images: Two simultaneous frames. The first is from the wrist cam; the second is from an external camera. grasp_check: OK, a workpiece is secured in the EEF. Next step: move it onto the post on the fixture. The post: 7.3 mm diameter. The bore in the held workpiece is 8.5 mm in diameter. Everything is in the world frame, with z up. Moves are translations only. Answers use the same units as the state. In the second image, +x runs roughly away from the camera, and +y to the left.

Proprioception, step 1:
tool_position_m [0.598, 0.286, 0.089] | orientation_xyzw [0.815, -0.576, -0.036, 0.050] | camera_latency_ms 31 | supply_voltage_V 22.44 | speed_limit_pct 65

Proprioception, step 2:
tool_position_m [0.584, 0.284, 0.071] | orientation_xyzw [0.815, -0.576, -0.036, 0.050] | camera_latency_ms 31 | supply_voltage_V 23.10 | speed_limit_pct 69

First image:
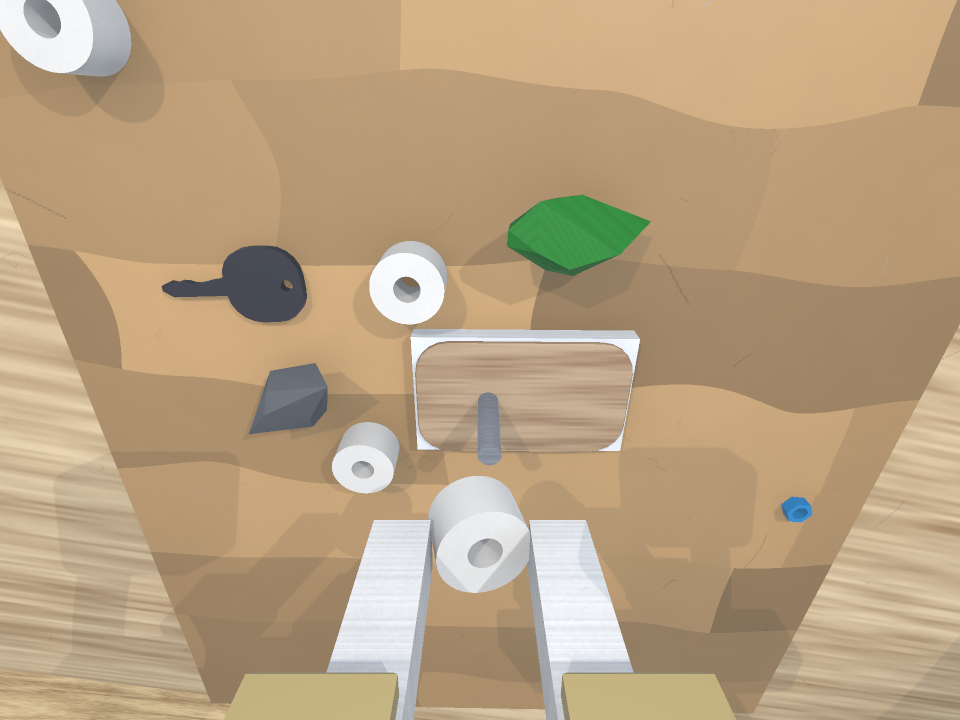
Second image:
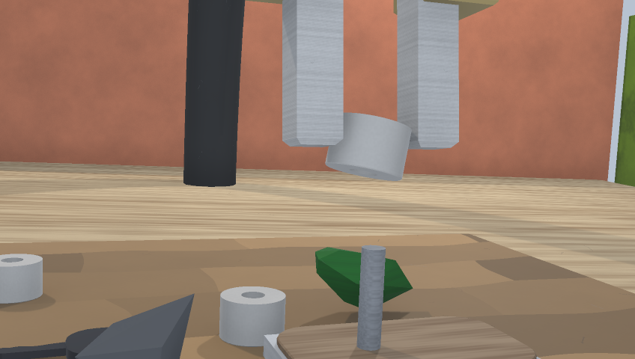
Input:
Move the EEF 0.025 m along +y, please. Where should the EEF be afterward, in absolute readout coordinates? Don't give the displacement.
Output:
[0.584, 0.309, 0.071]

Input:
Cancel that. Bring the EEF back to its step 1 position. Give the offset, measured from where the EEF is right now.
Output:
[0.014, 0.002, 0.018]
